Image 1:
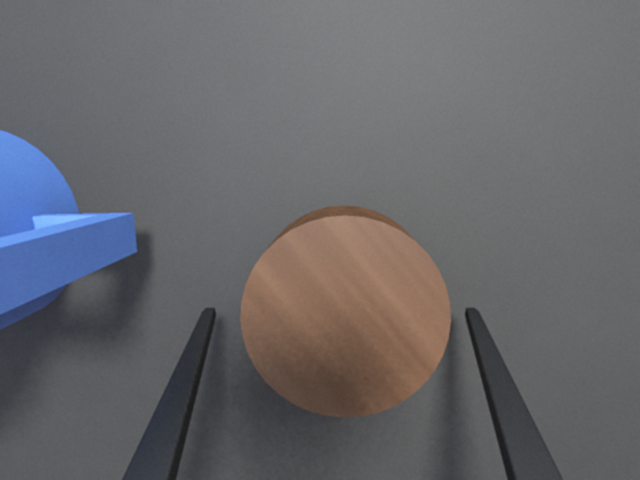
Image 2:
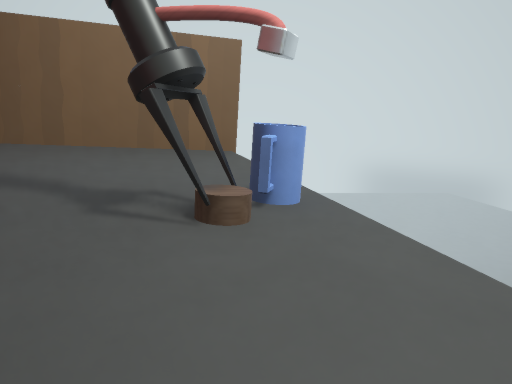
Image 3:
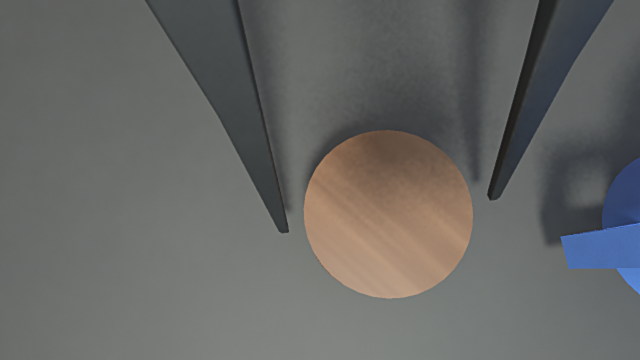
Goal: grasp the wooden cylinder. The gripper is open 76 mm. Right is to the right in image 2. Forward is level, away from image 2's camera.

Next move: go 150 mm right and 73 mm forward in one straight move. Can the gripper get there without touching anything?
No.
